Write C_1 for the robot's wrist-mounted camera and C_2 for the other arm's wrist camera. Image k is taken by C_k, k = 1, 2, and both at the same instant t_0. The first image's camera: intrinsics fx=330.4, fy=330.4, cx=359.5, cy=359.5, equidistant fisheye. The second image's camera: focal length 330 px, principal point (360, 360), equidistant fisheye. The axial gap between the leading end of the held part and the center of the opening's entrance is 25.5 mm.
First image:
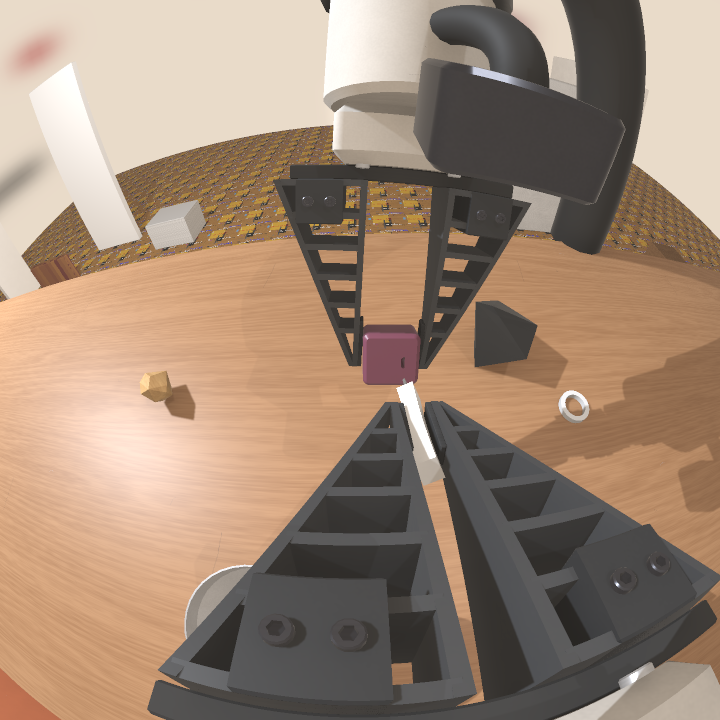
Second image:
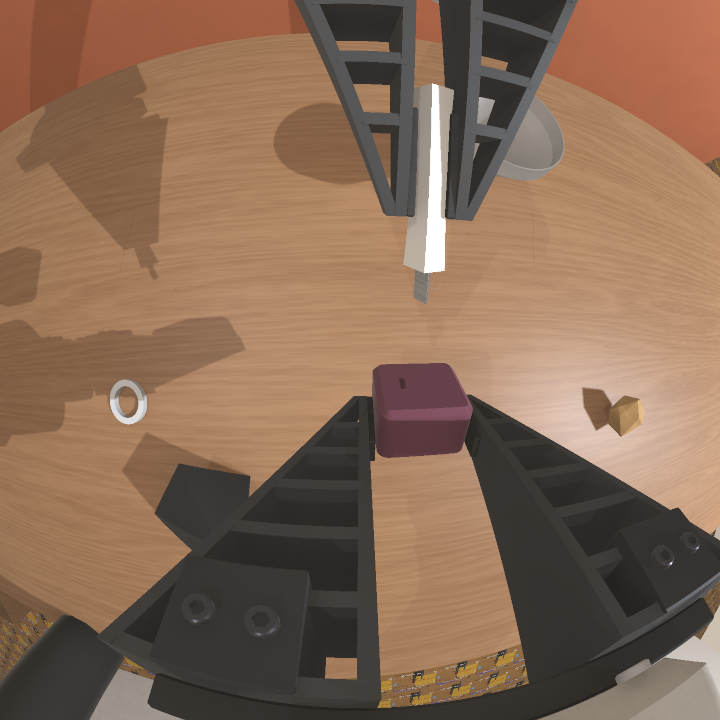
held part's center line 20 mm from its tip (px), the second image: (426, 216)
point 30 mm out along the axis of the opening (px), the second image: (411, 278)
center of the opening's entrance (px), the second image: (402, 383)
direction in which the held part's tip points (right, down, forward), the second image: [-0.01, 0.86, 0.51]
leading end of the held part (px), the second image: (421, 300)
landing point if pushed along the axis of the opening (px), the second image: (412, 388)
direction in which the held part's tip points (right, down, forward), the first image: [0.00, -0.39, 0.92]
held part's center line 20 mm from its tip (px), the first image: (413, 411)
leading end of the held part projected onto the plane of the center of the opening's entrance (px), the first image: (398, 357)
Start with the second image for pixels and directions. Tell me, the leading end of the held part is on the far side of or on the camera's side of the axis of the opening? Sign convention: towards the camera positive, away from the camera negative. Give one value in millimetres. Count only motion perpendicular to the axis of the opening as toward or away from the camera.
2.0
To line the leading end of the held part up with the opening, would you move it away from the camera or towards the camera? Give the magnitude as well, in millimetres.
2.0 mm away
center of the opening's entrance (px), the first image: (402, 362)
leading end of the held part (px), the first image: (405, 383)
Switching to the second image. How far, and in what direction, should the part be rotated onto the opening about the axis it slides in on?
25 degrees clockwise
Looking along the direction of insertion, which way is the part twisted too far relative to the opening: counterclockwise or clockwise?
counterclockwise
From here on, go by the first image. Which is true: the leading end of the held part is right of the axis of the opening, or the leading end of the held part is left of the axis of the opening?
left
